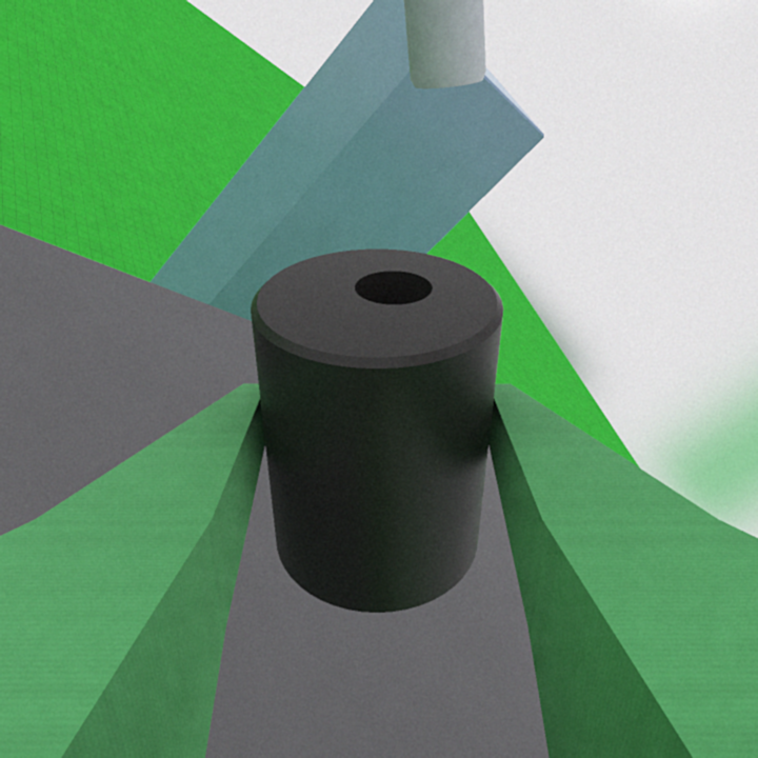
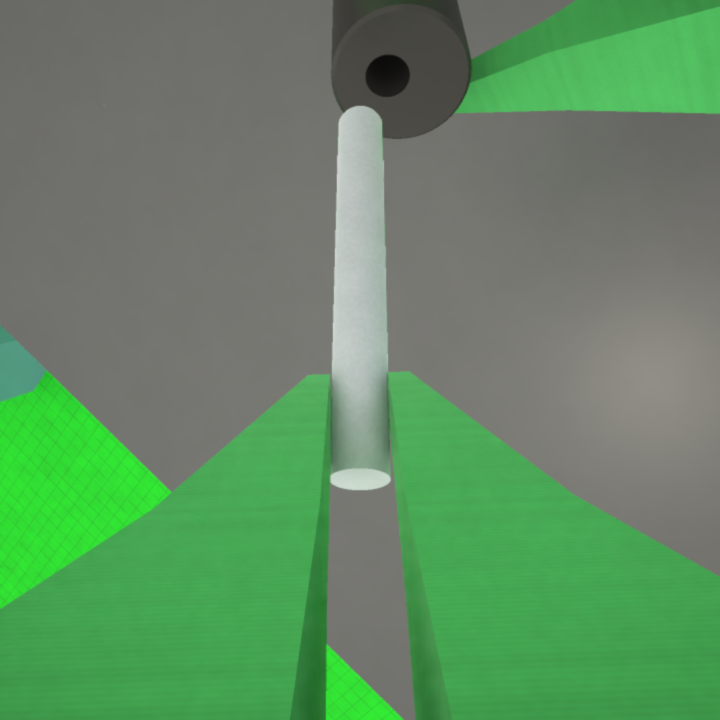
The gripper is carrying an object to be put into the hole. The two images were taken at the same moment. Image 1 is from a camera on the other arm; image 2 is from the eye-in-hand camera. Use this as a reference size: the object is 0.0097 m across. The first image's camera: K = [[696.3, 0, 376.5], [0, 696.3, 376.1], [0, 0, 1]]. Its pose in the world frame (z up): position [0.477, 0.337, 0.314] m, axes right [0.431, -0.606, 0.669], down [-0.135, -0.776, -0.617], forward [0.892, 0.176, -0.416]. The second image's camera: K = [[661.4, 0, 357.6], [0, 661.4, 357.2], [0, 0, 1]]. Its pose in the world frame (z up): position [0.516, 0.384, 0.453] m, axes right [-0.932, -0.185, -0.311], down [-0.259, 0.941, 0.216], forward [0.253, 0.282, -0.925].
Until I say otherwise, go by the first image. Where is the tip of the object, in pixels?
[448, 83]
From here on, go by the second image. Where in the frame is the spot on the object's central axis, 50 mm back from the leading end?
[360, 308]
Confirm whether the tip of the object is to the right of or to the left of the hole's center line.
left
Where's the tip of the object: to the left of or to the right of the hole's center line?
left
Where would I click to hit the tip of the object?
[360, 122]
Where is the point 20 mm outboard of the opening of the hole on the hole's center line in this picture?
[391, 120]
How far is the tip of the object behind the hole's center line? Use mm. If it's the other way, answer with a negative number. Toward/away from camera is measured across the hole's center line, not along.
-4.2
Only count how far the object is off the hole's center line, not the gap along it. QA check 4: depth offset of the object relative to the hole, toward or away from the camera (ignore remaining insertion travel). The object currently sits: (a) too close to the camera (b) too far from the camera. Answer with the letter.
a
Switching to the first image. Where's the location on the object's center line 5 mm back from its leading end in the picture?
[446, 40]
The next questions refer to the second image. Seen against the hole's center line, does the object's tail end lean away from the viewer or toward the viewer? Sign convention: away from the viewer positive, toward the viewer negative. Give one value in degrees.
+8
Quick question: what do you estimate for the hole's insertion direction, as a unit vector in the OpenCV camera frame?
[-0.01, -0.78, 0.63]
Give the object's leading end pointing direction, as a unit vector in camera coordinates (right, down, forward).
[0.00, -0.86, 0.51]
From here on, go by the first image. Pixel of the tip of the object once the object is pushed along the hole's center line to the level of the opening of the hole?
[438, 274]
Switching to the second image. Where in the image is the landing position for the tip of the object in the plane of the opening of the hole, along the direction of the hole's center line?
[358, 62]
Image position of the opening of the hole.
[387, 76]
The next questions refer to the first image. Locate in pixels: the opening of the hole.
[393, 287]
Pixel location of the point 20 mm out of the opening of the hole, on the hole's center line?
[395, 145]
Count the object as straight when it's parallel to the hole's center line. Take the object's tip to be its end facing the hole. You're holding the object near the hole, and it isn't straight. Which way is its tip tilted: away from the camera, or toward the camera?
toward
